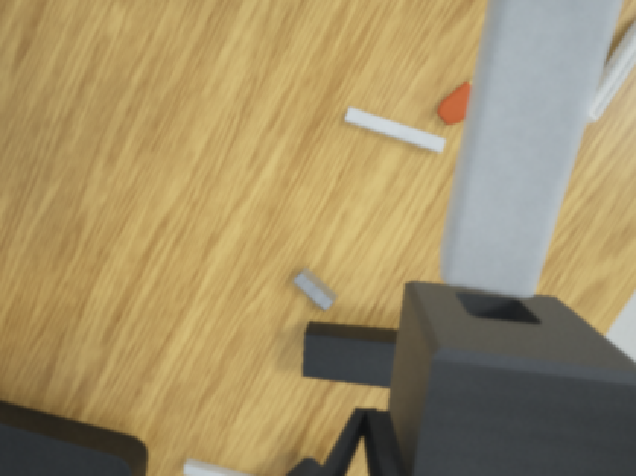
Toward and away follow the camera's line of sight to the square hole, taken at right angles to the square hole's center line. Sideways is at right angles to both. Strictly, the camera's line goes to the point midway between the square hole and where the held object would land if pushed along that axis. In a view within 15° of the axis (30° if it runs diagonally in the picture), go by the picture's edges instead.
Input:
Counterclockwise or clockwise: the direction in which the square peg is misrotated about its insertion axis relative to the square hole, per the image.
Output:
clockwise
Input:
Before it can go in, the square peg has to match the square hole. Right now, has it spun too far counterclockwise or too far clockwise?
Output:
clockwise
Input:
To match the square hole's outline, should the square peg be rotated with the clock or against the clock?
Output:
against
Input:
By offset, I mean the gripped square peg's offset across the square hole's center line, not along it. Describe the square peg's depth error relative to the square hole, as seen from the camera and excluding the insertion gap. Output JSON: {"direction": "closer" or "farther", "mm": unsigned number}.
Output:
{"direction": "closer", "mm": 14.1}
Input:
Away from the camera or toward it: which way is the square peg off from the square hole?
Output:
toward
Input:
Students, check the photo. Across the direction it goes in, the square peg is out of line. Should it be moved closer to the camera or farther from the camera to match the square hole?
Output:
Farther
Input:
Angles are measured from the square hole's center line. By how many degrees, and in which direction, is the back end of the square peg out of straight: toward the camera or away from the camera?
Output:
10°, toward the camera
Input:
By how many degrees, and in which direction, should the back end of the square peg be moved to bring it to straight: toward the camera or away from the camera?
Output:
10°, away from the camera
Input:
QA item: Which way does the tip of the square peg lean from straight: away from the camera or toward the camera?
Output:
The tip leans 10° away from the camera.
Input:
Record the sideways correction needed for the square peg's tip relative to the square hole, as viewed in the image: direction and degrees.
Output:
Right, 3°
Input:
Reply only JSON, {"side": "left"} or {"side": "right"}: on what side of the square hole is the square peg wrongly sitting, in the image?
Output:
{"side": "left"}
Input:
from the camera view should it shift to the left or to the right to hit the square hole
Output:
to the right
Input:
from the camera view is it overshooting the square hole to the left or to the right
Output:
to the left
